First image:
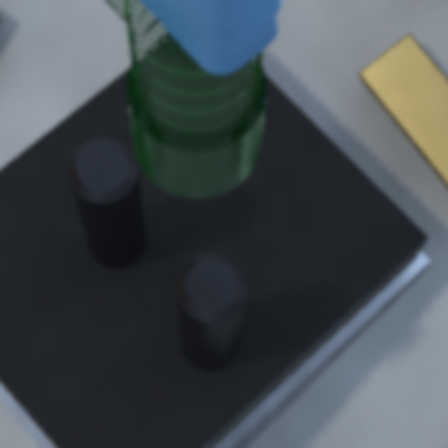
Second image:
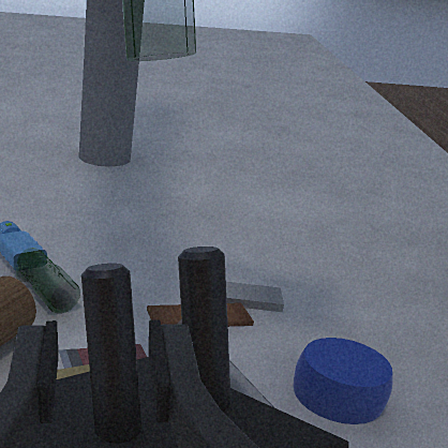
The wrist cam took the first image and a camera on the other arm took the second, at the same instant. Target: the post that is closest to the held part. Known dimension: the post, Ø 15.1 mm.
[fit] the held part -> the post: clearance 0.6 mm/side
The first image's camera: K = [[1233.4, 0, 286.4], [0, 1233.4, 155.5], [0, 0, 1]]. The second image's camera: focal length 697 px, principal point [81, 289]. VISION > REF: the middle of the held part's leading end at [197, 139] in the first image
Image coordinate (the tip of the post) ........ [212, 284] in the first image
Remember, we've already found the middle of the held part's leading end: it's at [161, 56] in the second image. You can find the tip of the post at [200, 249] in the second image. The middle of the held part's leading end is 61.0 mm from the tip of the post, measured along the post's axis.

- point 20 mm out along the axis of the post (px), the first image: [213, 257]
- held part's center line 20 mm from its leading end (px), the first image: [197, 90]
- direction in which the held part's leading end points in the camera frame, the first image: [-0.06, 0.36, 0.93]
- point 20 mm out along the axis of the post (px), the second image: [197, 188]
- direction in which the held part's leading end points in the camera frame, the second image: [0.09, 0.97, 0.22]
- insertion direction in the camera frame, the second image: [0.09, 0.97, 0.22]
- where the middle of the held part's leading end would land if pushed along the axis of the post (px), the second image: [173, 252]
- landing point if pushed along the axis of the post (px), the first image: [197, 245]
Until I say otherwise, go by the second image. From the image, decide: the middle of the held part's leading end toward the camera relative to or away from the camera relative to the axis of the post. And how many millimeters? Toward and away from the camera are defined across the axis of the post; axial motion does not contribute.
2.0 mm toward
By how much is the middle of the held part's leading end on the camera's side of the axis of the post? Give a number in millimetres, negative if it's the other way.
2.0
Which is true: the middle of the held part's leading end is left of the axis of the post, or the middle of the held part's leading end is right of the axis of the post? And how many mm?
9.0 mm left
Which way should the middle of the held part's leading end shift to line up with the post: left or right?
right
